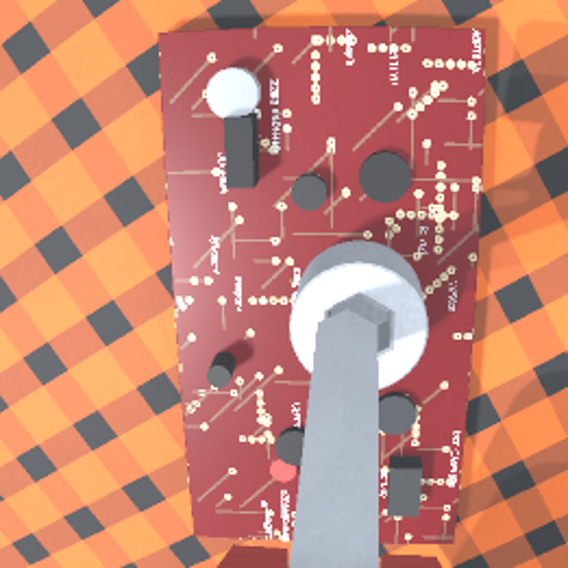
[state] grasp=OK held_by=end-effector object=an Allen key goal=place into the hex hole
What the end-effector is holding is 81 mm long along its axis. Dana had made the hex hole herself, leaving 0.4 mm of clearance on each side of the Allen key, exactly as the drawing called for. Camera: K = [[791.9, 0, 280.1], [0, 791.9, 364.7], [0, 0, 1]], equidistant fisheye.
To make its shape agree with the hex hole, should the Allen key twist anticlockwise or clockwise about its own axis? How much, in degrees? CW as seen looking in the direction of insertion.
anticlockwise, 2°

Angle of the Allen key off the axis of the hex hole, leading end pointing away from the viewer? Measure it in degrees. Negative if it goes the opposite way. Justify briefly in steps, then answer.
Leading end at (346, 336)
30 mm back along its center line: (339, 479)
If it were straight, that would be at (340, 439)
The difference has a component of 42.8 px away from the viewer
At about 7.85 px/mm, that's 42.8 / 7.85 = 5.5 mm
Its back end leans asin(5.5 / 30) = 11° that way, so its leading end points toward the viewer
Final answer: -11
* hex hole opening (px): (358, 330)
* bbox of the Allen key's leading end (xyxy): [320, 312, 373, 360]
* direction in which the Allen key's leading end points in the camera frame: [0.10, -0.56, 0.82]
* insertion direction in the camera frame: [0.10, -0.40, 0.91]
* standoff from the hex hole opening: 2.8 mm
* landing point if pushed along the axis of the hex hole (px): (347, 329)
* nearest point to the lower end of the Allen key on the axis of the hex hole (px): (358, 337)
